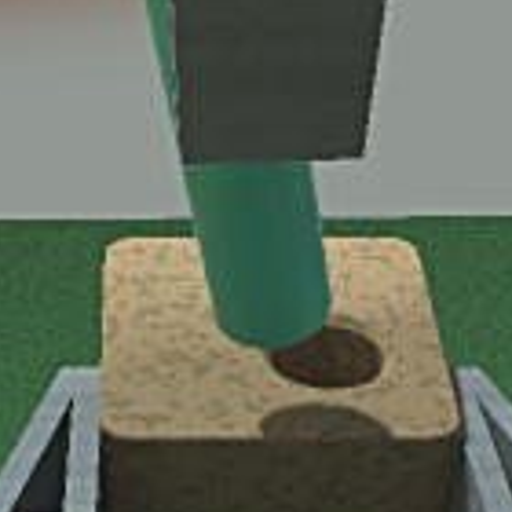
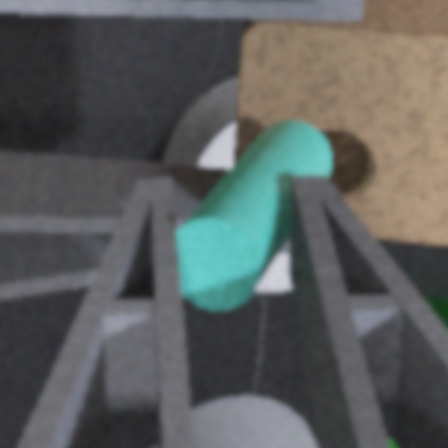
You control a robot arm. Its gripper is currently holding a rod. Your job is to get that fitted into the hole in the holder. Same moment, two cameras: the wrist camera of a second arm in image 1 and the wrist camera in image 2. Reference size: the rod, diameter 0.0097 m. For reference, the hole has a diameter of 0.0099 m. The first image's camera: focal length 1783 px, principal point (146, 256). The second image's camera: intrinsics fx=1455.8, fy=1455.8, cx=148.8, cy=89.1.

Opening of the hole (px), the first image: (327, 349)
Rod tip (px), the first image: (272, 305)
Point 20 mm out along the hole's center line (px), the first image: (340, 141)
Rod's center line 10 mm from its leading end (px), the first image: (255, 214)
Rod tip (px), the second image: (292, 158)
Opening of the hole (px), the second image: (330, 168)
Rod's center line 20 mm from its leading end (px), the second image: (252, 212)
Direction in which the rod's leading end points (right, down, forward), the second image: [0.31, -0.25, 0.92]
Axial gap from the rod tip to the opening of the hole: 8 mm
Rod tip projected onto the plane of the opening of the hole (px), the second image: (294, 128)
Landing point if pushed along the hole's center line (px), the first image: (269, 383)
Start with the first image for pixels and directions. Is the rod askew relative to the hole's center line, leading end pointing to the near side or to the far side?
Far side
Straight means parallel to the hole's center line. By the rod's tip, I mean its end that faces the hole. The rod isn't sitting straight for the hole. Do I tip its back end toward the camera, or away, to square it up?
Away
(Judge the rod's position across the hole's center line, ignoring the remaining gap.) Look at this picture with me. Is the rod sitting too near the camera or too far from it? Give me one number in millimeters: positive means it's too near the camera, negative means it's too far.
+6 mm
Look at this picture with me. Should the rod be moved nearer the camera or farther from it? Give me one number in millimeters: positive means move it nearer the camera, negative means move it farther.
-6 mm
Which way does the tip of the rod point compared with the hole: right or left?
Right
